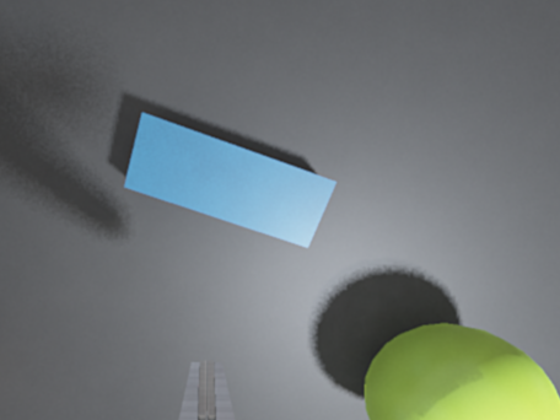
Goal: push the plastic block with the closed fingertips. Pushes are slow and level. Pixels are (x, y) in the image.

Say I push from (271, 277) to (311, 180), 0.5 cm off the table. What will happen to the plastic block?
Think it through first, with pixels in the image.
In the image, it goes mostly up.
The center of mass is at (228, 182).
The push's line passes right of the center of mass.
Pushing up, right of the center of mass, turns it counterclockwise.
Answer: It slides, and turns counterclockwise by about 35° (seen from above).
